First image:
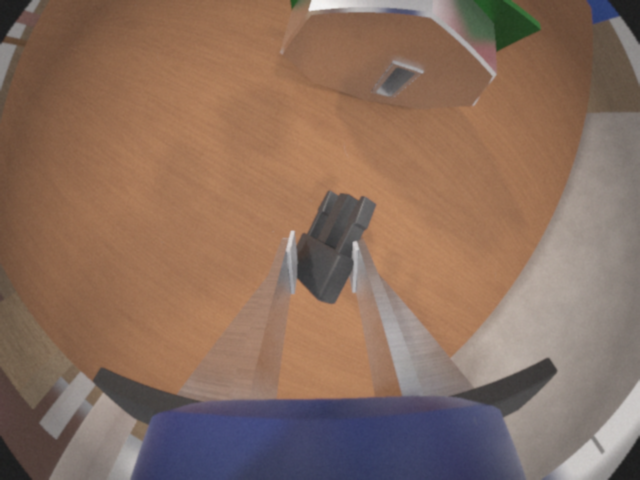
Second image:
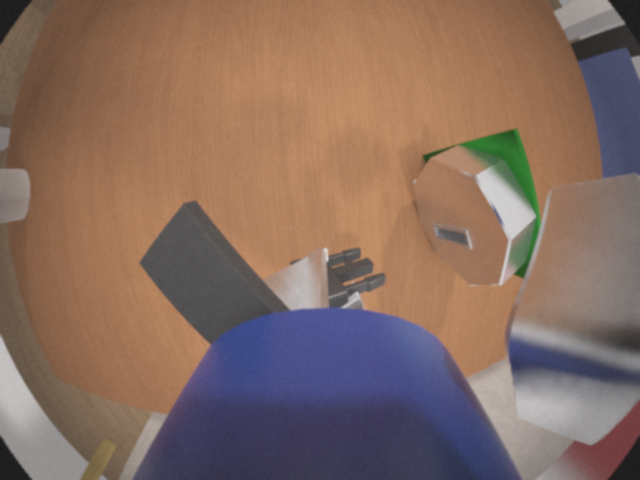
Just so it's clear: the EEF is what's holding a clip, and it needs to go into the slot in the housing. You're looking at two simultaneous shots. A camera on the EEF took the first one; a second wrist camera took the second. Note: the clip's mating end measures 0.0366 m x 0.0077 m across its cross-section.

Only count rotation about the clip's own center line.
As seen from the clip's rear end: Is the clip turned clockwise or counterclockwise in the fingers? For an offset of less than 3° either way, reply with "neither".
clockwise
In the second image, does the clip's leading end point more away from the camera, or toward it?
away
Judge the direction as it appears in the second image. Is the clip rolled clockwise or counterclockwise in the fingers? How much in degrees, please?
clockwise, 31°
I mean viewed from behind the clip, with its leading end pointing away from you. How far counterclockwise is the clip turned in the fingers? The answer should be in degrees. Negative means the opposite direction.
-31
